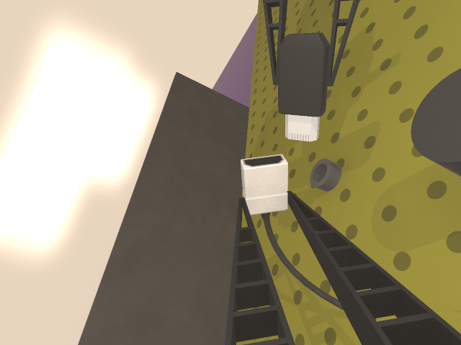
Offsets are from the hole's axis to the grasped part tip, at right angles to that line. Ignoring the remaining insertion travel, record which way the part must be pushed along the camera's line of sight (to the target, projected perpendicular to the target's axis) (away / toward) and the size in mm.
Toward, 29 mm
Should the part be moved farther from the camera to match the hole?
No
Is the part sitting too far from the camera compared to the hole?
Yes
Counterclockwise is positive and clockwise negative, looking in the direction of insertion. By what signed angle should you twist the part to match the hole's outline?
+36°
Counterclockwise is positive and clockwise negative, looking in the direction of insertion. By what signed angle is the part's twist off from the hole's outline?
-36°
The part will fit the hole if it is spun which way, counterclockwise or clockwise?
counterclockwise
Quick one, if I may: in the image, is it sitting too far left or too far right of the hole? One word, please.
right
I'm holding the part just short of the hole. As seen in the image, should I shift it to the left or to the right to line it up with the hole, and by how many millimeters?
To the left, 20 mm
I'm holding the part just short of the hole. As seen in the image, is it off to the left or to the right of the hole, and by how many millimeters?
To the right, 20 mm
